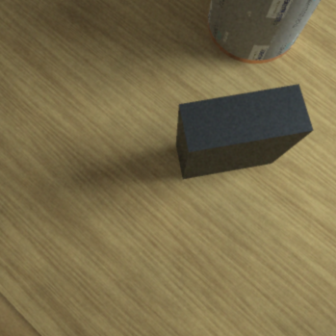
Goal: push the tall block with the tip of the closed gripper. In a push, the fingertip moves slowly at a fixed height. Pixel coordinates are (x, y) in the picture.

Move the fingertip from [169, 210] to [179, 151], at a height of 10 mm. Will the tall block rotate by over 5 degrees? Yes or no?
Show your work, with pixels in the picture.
In the picture, it goes mostly up.
The center of mass is at [232, 138]. Projected to the push's height, it's at [225, 150].
The push's line passes left of the center of mass.
Pushing up, left of the center of mass, turns it clockwise.
Answer: Yes
